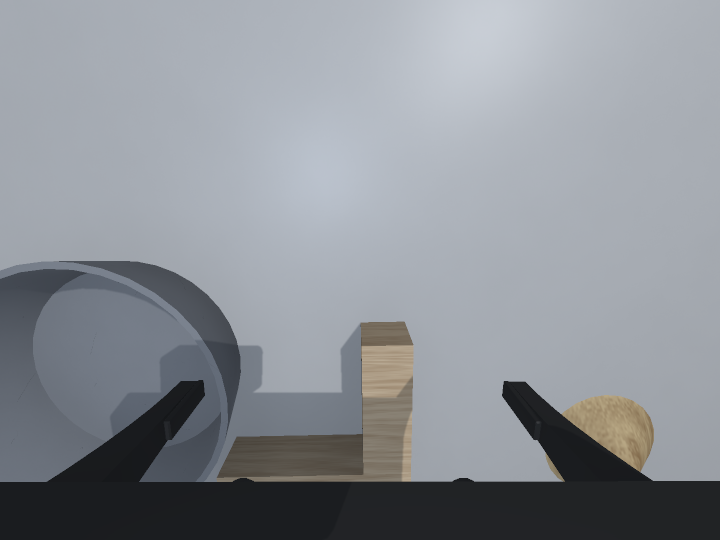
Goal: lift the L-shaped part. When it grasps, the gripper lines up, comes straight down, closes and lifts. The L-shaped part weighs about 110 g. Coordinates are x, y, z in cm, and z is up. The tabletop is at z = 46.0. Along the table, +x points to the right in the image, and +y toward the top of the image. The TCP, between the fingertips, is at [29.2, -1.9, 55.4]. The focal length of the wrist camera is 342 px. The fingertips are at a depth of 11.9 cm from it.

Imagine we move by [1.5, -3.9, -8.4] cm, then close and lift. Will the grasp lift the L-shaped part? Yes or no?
Yes

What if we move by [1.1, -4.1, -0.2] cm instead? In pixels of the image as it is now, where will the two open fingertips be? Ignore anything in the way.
[245, 482] and [517, 481]

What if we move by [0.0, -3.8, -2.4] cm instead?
[236, 435] and [471, 435]

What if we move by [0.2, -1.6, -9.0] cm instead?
[272, 329] and [441, 330]

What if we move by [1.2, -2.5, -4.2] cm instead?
[271, 385] and [486, 386]

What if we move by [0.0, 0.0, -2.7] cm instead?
[232, 352] and [475, 353]

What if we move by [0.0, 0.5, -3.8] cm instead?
[239, 331] and [468, 332]

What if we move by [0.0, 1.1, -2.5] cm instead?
[228, 329] and [479, 330]
